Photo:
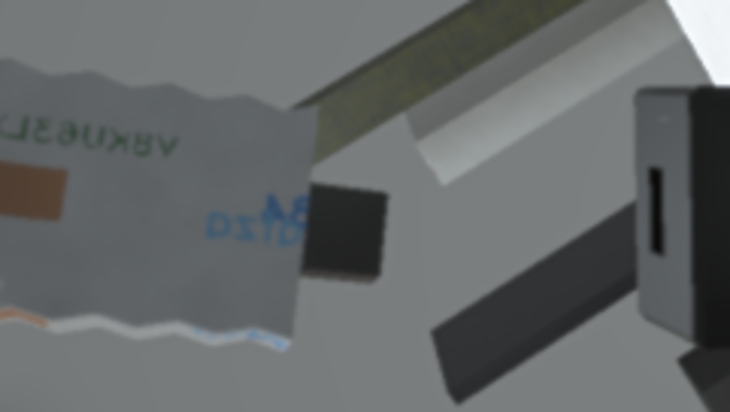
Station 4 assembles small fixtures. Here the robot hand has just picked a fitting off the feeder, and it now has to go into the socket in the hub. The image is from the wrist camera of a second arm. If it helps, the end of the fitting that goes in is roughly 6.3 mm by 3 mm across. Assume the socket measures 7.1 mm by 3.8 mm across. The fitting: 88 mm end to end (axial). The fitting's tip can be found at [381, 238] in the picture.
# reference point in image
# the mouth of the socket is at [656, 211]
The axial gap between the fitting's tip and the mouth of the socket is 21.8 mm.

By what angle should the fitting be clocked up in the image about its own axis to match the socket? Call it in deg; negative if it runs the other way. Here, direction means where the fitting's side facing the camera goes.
-18

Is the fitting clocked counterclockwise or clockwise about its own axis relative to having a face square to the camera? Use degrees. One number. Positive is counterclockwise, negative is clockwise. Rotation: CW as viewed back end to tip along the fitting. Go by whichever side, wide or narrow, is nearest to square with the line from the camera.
+13

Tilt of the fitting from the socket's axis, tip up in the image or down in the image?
down

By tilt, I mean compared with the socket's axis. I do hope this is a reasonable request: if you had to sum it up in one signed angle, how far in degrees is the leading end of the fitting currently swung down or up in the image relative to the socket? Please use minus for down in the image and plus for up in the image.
-10°

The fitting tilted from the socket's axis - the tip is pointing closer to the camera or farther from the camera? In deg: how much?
farther, 2°

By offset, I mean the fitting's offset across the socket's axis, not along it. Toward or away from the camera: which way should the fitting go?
Away from the camera

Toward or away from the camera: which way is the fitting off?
Toward the camera
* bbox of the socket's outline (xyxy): [648, 166, 664, 257]
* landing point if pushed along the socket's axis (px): [668, 224]
